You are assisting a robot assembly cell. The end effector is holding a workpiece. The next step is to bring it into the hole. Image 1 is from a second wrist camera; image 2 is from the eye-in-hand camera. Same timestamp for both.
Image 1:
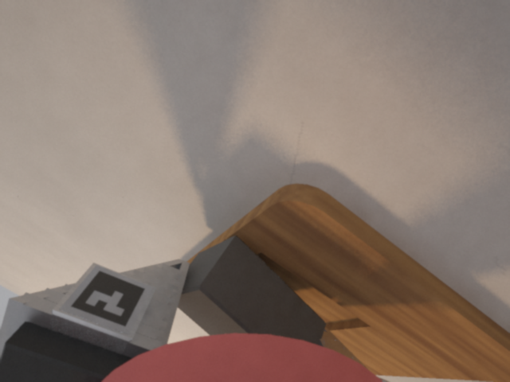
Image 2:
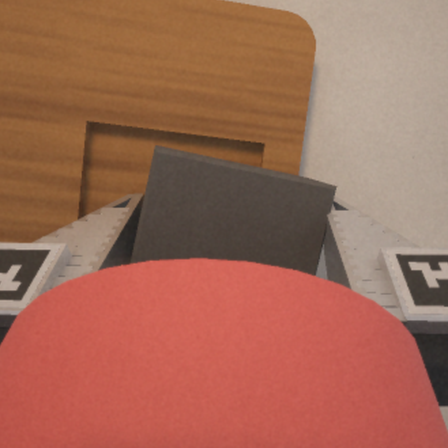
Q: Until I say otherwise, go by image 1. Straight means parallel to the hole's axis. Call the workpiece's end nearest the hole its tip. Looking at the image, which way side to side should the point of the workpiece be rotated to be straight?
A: Left
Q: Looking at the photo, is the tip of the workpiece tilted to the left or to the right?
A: To the right.
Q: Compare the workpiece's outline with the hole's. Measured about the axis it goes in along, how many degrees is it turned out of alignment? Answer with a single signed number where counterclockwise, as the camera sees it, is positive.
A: -6 degrees
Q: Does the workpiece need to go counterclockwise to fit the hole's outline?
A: Yes
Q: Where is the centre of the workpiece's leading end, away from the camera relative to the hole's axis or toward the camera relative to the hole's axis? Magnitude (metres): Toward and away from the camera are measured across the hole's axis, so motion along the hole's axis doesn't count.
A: Toward, 0.011 m
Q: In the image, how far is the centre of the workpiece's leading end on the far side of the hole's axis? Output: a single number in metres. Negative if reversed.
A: -0.011
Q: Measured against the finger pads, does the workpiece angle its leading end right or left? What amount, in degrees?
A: Right, 15°
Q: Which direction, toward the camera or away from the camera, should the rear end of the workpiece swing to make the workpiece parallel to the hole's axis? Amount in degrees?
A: Away, 3°
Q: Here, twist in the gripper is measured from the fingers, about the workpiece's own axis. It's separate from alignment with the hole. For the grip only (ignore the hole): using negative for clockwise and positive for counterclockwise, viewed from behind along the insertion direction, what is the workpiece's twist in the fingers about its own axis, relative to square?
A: -12°
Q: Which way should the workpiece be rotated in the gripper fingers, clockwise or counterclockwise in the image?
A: Counterclockwise
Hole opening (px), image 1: (289,298)
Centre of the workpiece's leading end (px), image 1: (259,284)
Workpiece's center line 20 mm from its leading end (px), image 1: (234,331)
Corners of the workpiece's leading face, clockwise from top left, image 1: (202,252), (237,235), (323,320), (276,322)
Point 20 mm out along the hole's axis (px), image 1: (275,347)
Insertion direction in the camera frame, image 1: [0.35, -0.69, 0.63]
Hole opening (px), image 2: (171,190)
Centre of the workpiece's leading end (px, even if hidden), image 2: (224,208)
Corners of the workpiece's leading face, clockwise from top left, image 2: (158,148), (302,179), (283,262), (138,241)
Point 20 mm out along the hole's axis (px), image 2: (163,201)
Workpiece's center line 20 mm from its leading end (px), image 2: (237,224)
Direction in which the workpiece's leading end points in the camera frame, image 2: [-0.24, -0.10, 0.97]
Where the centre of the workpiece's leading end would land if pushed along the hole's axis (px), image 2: (224,206)
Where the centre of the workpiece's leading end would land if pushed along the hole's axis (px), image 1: (262,276)
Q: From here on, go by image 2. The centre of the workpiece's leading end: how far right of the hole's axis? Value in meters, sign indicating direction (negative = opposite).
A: 0.016
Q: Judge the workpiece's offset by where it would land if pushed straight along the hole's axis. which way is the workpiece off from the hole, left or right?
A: right
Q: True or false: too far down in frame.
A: True
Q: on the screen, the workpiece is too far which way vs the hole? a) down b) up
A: a
